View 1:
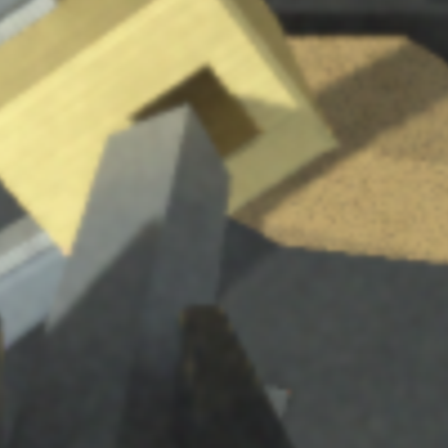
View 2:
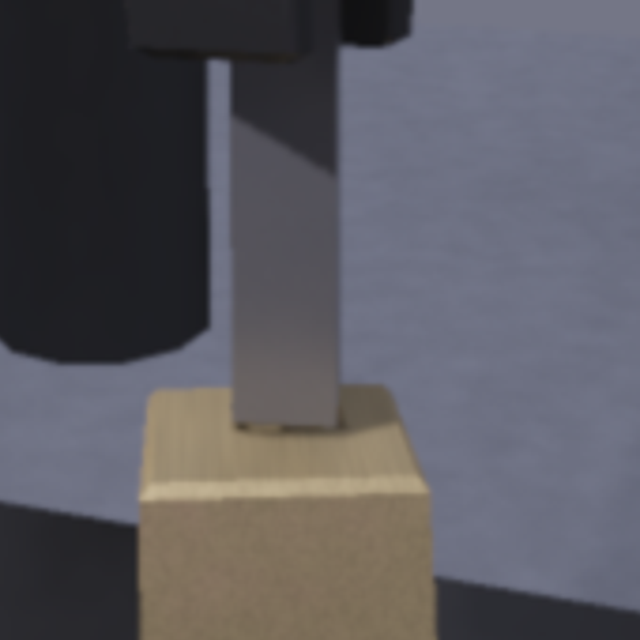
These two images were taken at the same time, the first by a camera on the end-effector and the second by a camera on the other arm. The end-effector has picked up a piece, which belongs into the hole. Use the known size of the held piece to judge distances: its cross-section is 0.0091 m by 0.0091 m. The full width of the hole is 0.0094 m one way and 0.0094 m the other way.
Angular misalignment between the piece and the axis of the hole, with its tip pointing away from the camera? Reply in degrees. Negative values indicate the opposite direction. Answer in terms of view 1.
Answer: -7
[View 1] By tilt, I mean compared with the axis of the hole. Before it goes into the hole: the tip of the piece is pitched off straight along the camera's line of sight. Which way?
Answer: Toward the lens
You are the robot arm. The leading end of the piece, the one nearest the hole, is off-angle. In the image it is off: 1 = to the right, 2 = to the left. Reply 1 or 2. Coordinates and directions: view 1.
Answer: 1
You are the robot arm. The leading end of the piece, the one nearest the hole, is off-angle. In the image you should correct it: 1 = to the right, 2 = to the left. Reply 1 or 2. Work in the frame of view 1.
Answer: 2
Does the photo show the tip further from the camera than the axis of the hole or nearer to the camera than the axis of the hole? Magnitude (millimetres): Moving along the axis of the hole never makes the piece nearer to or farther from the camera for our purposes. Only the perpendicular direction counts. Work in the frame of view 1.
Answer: Further, 1.4 mm
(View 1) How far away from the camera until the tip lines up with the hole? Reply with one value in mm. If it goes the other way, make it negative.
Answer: -1.4
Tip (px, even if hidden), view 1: (170, 153)
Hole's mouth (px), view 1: (197, 126)
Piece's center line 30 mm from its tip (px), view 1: (118, 378)
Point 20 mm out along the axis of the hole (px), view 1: (220, 226)
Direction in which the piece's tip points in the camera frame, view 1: [0.19, -0.48, 0.85]
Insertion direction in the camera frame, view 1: [-0.01, -0.34, 0.94]
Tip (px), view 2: (287, 401)
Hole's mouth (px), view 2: (287, 413)
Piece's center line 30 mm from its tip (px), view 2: (286, 77)
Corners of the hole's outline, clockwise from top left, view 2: (234, 400), (334, 398), (342, 427), (237, 430)
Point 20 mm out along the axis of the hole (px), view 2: (281, 187)
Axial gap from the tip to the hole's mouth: 2.0 mm
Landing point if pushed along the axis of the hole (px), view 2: (288, 424)
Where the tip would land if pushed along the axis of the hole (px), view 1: (168, 144)
